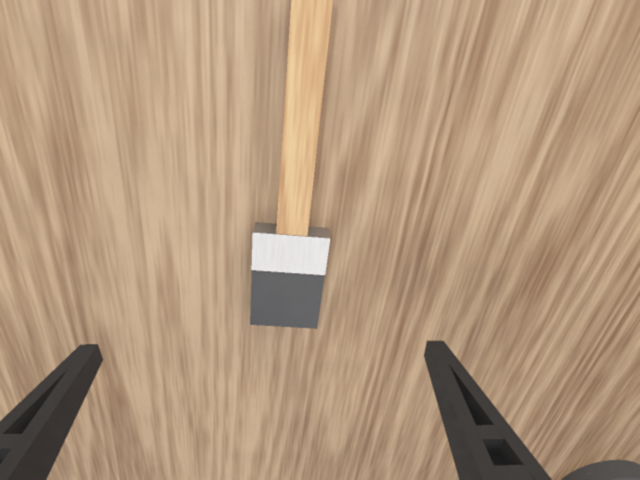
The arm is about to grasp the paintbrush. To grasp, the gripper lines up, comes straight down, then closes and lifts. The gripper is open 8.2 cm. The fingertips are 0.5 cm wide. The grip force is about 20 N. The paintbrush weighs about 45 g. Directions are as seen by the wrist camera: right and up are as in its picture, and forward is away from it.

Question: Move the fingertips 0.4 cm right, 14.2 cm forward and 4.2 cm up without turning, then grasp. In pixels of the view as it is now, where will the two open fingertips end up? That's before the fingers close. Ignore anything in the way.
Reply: (234, 216) and (373, 216)

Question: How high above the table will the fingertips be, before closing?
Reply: 0.3 cm

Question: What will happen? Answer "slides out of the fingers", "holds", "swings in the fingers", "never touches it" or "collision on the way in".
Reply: holds

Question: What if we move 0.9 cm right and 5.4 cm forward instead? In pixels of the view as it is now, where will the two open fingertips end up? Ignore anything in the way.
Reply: (199, 314) and (414, 312)

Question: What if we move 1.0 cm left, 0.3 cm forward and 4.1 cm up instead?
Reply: (69, 189) and (385, 189)
